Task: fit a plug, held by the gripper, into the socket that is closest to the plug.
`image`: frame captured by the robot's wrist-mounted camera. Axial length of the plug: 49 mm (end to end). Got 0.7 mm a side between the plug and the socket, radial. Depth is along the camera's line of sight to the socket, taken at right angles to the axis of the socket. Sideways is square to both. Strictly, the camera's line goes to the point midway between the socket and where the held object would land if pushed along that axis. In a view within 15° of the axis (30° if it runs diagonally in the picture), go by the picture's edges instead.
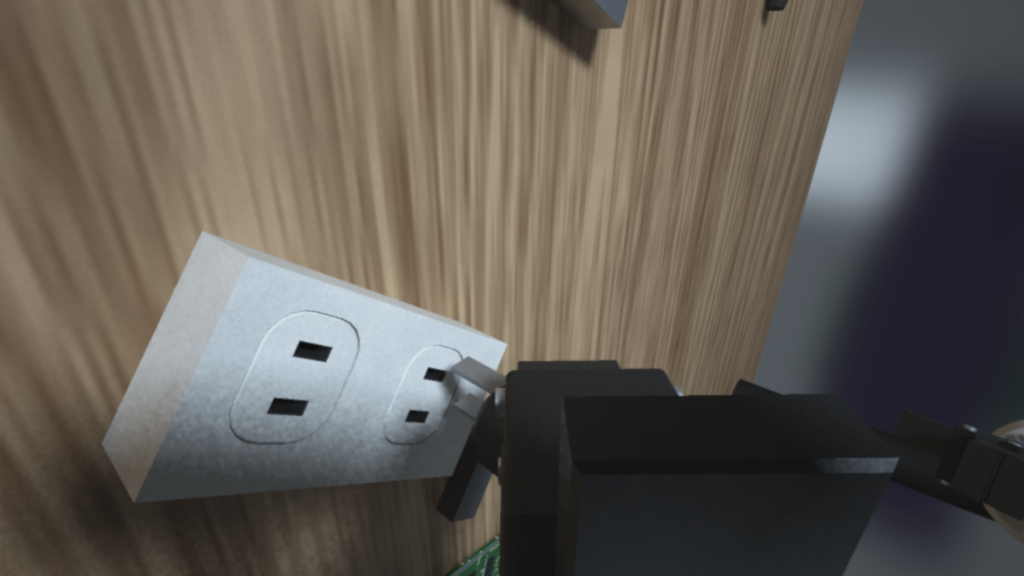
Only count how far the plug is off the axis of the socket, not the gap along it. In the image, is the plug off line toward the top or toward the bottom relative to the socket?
Toward the top
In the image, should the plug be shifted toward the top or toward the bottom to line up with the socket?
Toward the bottom
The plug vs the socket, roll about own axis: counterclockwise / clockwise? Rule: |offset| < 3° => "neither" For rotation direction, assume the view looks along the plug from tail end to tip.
counterclockwise
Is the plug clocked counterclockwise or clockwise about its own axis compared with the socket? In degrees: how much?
counterclockwise, 38°
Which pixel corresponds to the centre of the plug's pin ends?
(460, 381)
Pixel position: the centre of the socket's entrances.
(426, 395)
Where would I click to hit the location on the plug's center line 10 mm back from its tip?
(486, 397)
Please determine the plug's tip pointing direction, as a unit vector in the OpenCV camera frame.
[-0.76, -0.30, 0.58]
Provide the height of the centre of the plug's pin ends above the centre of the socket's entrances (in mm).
9.2 mm
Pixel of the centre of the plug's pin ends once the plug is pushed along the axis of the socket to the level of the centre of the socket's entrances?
(437, 368)
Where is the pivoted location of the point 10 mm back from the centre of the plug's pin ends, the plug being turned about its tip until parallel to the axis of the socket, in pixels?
(487, 397)
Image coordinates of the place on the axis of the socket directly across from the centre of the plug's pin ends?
(448, 409)
